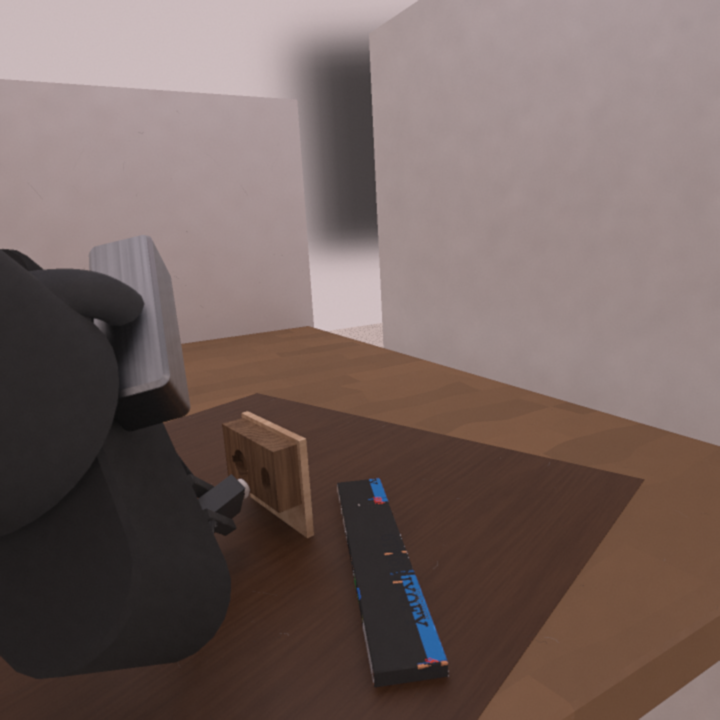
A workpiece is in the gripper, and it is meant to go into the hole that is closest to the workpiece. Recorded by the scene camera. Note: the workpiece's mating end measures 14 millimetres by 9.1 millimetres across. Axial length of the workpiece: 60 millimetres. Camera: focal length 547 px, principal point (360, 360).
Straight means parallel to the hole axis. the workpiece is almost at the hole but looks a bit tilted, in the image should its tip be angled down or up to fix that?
its tip should be angled down.
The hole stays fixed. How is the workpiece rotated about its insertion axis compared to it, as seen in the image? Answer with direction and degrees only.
clockwise 36 degrees
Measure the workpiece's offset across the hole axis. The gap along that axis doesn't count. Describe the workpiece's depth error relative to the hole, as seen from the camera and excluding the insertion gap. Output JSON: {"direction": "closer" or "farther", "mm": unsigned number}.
{"direction": "farther", "mm": 2.3}
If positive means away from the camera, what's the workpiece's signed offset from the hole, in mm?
+2.3 mm
